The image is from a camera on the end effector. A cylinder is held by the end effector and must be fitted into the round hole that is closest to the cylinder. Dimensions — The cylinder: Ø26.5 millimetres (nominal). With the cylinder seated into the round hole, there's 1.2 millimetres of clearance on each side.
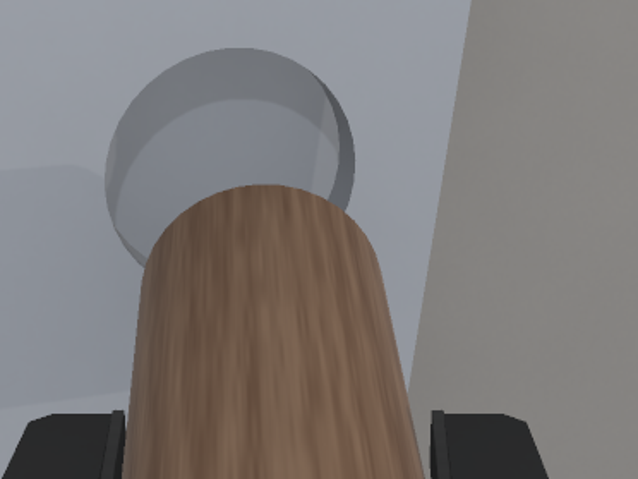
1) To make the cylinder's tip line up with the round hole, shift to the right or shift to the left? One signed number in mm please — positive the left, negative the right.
1.5
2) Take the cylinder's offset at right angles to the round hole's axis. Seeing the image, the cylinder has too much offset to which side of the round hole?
The right
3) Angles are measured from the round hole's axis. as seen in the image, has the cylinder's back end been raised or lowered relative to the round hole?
it's been lowered.
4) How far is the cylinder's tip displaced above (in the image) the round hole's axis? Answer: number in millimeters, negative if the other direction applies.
-11.7
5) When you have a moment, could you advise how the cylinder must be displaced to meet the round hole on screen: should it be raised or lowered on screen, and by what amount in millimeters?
Raised, 11.7 mm
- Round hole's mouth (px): [232, 173]
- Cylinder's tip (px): [262, 295]
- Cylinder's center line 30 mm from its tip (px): [271, 458]
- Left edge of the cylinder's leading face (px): [140, 295]
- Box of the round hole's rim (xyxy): [104, 47, 355, 295]
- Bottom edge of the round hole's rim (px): [233, 295]
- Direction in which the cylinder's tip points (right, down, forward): [-0.06, -0.28, 0.96]
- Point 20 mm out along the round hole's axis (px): [275, 230]
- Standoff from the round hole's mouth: 7.6 mm
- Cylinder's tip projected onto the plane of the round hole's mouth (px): [246, 271]
